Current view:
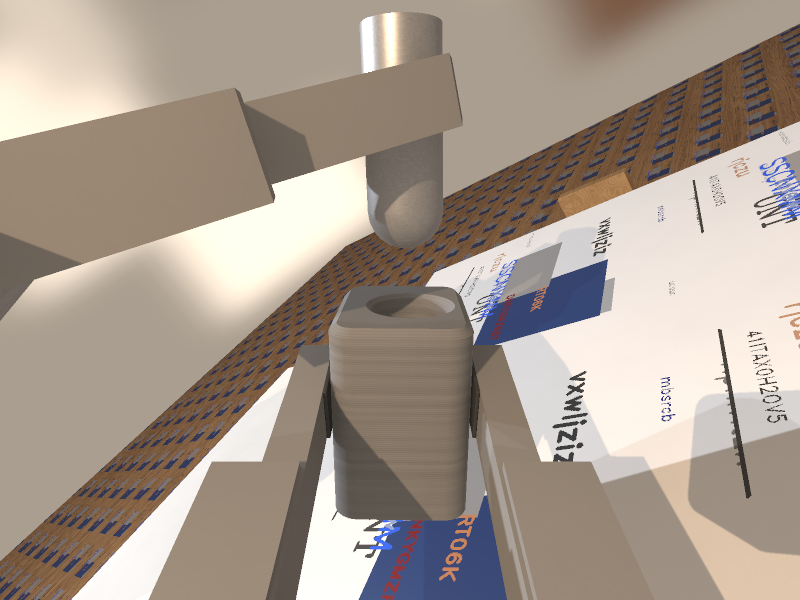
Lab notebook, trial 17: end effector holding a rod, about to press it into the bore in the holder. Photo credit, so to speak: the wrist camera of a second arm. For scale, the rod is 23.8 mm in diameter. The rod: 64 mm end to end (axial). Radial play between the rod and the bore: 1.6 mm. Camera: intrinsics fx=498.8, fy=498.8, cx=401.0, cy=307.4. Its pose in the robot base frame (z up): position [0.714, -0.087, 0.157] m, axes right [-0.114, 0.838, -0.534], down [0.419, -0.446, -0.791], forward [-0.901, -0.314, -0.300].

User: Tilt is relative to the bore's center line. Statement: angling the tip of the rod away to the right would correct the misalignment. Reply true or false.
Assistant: false
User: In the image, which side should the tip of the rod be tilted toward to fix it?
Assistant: Left
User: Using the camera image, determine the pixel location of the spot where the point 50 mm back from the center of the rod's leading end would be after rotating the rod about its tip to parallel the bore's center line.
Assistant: x=407, y=77
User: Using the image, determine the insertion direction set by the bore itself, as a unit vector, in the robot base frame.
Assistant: [0.14, -0.52, -0.84]
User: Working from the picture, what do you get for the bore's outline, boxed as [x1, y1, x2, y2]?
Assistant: [370, 294, 450, 316]
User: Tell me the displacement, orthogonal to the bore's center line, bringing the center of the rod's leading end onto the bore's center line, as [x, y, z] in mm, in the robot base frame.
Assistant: [-2.5, 0.9, -1.0]
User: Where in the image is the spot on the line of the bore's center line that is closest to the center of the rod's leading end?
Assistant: x=410, y=245
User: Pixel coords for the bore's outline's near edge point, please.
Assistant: x=410, y=316
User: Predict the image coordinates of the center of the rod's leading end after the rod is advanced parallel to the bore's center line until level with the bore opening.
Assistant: x=405, y=306
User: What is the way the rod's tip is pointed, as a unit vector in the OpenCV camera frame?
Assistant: [0.03, 0.96, 0.27]
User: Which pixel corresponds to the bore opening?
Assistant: x=410, y=304
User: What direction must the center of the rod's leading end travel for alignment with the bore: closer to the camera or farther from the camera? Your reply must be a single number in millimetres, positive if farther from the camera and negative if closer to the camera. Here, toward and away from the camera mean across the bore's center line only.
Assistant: 2.4
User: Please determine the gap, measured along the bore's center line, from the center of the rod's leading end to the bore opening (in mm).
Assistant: 19.9 mm
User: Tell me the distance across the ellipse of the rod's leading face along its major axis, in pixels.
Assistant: 15 px
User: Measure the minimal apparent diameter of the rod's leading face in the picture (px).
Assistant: 2 px
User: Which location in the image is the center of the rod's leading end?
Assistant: x=406, y=247
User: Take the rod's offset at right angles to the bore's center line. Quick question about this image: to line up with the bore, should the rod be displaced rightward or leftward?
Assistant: It should be displaced rightward.
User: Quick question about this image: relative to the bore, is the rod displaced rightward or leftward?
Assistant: It's displaced leftward.
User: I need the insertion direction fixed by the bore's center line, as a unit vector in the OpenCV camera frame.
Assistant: [0.00, 0.96, 0.29]
